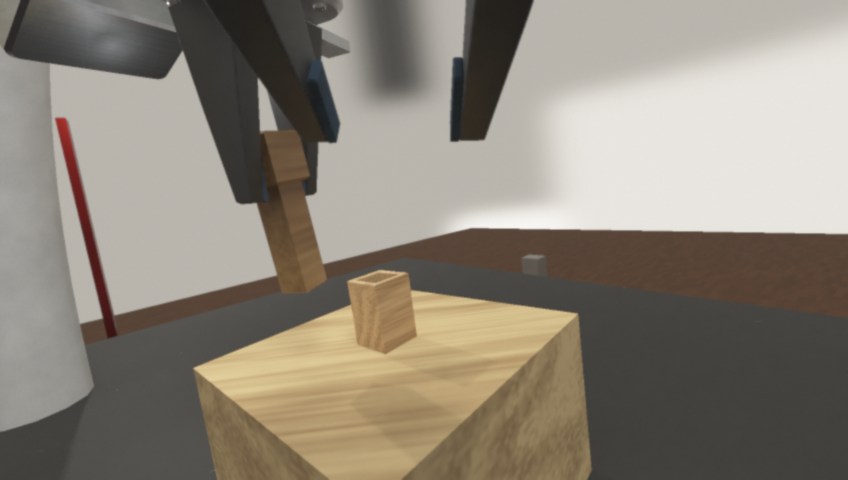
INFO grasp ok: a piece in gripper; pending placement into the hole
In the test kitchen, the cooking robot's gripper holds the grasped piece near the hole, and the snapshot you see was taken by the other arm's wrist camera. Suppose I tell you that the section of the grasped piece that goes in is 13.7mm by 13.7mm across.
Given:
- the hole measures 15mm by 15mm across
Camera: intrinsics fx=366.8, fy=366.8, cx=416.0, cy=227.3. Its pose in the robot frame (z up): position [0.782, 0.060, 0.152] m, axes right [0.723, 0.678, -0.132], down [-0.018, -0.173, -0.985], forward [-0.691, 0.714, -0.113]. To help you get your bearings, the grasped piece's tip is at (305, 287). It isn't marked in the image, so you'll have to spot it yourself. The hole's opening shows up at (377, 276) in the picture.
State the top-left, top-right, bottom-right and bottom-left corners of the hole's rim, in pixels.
(355, 280), (379, 271), (400, 273), (376, 282)
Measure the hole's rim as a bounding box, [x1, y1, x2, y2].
[355, 271, 400, 282]
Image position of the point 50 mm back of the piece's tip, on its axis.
(274, 173)
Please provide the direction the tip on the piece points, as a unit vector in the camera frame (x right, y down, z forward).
[0.20, 0.96, 0.19]
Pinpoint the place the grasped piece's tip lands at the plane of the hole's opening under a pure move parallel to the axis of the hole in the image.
(306, 291)
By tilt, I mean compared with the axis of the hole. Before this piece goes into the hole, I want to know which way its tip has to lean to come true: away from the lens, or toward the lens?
Toward the lens
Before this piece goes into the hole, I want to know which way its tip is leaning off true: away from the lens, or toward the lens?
Away from the lens
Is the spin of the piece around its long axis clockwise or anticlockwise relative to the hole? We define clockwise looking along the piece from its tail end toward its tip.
anticlockwise
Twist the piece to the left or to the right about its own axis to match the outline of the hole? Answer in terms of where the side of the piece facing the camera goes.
left
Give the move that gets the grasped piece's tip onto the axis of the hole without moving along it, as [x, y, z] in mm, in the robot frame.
[15.6, 28.1, 0.0]
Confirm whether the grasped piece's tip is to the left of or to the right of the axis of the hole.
left
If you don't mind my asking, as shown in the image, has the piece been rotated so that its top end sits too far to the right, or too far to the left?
Its top end sits 5° too far to the left.
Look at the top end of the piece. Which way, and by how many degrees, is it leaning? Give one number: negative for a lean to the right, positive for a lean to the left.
+5°
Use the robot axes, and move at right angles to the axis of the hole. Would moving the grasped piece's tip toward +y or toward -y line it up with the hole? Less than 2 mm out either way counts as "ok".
+y
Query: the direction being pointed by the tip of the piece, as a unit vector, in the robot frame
[0.00, 0.10, -1.00]
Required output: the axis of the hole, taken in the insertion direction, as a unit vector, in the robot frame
[0.00, 0.00, -1.00]
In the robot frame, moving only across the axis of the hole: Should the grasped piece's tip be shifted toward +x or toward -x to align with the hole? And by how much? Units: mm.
+x, 15.6 mm
